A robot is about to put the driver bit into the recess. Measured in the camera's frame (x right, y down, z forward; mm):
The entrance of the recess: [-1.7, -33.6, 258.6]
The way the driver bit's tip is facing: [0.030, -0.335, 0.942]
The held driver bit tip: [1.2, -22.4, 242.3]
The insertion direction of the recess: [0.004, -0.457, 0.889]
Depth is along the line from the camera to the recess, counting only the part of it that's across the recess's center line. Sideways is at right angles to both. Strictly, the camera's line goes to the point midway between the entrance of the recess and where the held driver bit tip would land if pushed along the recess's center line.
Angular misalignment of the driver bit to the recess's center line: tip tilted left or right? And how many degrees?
right, 1.6°
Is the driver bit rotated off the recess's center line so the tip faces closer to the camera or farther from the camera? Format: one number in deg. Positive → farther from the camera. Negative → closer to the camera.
+7.6
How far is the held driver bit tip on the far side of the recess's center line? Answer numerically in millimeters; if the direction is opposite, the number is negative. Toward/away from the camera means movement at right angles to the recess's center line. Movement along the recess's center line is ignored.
+2.5
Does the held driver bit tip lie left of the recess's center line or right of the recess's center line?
right
